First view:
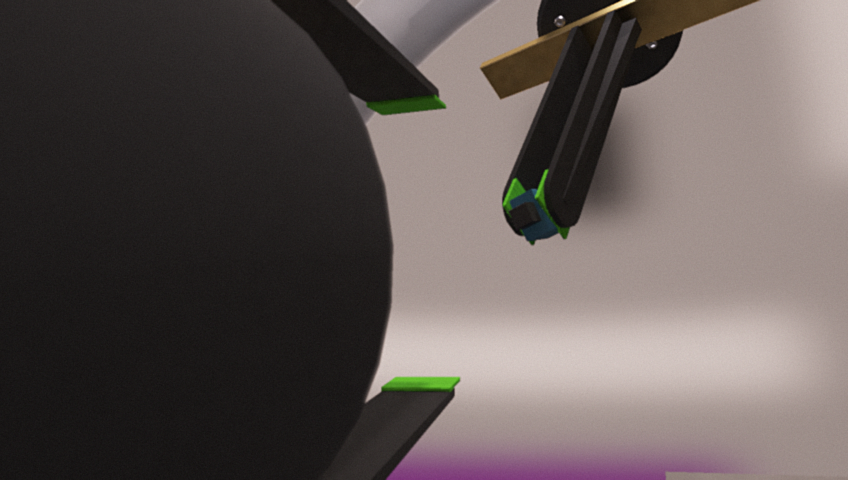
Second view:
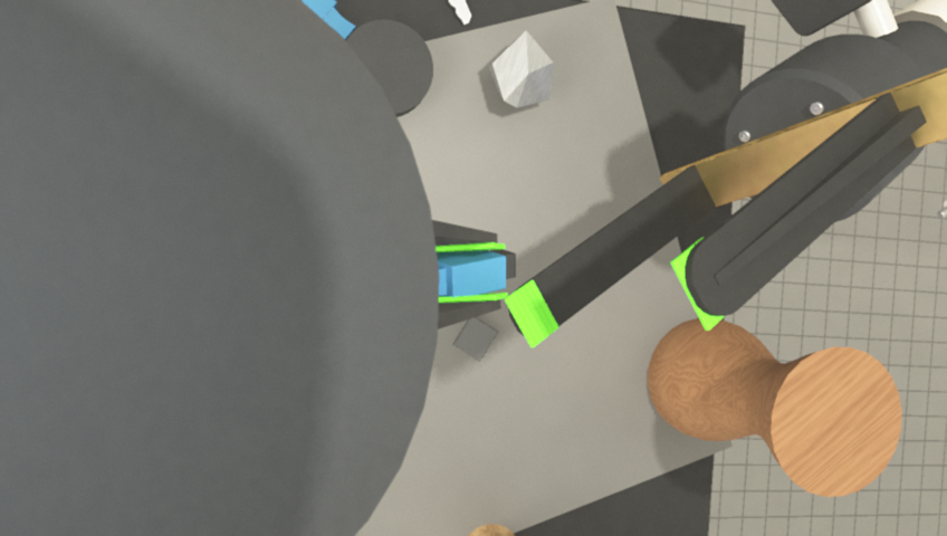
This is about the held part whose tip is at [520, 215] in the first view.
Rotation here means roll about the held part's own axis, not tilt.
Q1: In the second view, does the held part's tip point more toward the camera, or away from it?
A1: away

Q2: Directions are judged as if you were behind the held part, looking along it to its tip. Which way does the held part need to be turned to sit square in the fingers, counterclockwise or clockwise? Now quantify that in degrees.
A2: 14 degrees counterclockwise

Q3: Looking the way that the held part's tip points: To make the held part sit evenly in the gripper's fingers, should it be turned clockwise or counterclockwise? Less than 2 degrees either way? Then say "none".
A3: counterclockwise
